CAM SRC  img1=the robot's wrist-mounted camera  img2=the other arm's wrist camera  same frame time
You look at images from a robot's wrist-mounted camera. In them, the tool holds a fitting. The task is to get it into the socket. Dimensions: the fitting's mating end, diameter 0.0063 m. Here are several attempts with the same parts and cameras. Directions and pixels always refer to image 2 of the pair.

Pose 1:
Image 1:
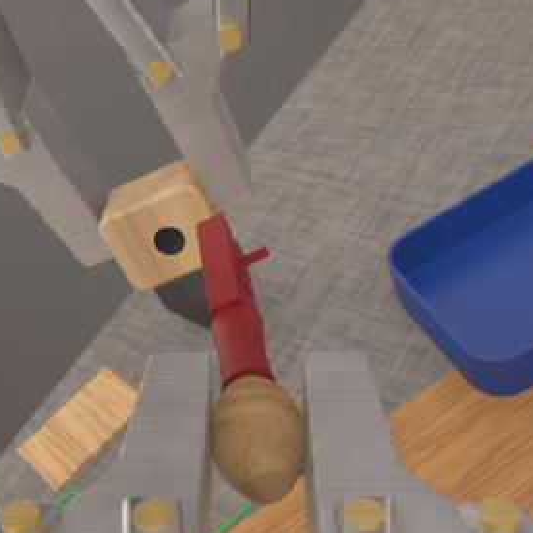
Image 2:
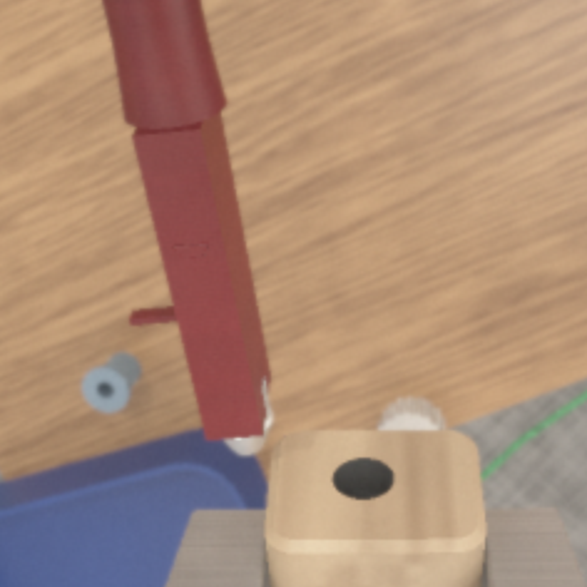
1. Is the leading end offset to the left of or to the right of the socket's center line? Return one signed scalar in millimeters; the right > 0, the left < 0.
-12

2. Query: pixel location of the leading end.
(248, 446)

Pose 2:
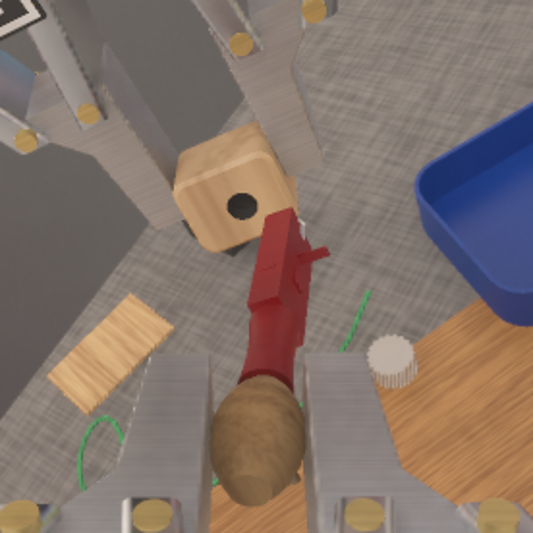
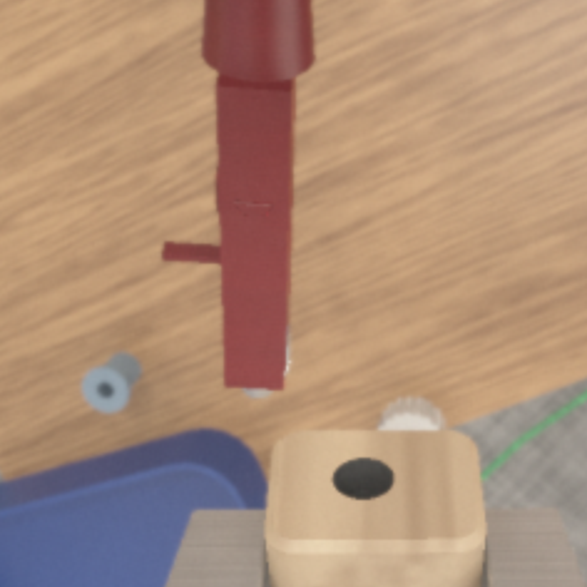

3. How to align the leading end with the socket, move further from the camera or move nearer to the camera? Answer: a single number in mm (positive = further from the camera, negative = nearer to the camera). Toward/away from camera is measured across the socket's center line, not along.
-2

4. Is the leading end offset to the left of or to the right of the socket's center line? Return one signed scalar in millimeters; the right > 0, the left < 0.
-11

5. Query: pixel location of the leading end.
(258, 388)

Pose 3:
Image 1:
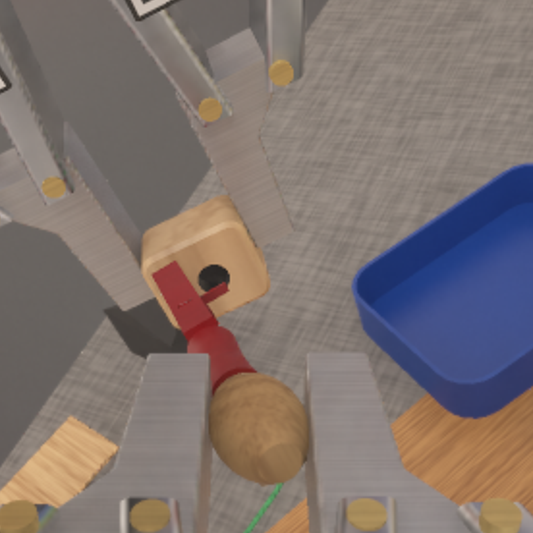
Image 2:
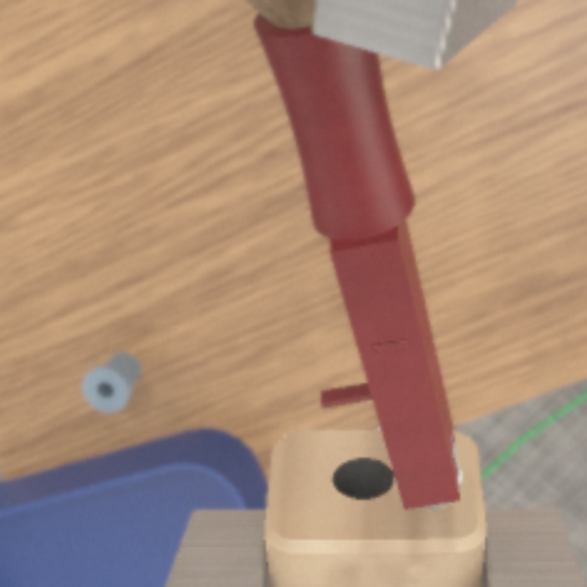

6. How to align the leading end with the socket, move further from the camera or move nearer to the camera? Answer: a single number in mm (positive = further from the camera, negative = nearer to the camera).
4

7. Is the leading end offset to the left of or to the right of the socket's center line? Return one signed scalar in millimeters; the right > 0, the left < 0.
8

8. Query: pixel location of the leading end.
(438, 500)

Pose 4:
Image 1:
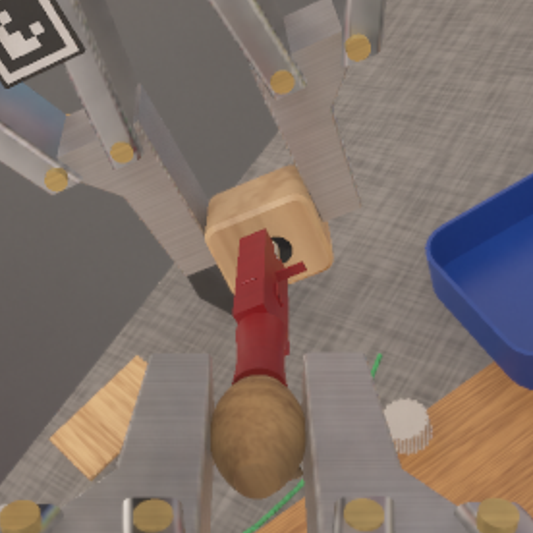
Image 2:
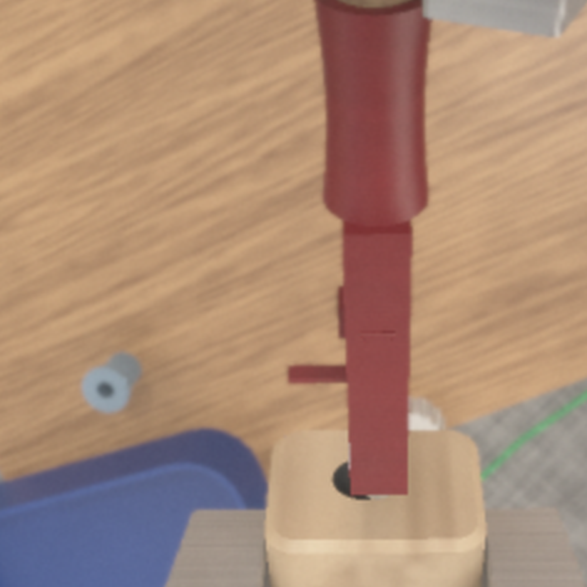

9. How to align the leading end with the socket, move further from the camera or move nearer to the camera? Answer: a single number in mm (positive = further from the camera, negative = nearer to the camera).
3

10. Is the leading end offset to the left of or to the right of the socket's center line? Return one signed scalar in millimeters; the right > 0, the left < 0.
2

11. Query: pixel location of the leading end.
(378, 488)
